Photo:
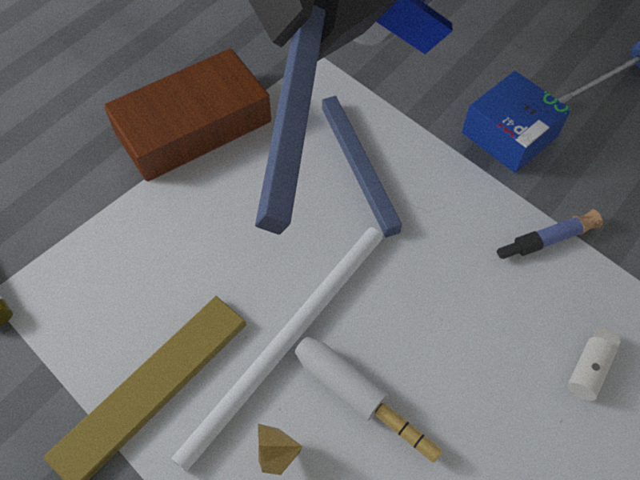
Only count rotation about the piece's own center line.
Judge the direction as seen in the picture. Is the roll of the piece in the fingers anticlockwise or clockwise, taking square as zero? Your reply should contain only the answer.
Anticlockwise
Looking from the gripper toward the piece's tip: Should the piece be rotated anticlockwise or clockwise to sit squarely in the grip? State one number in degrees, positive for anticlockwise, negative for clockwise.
10
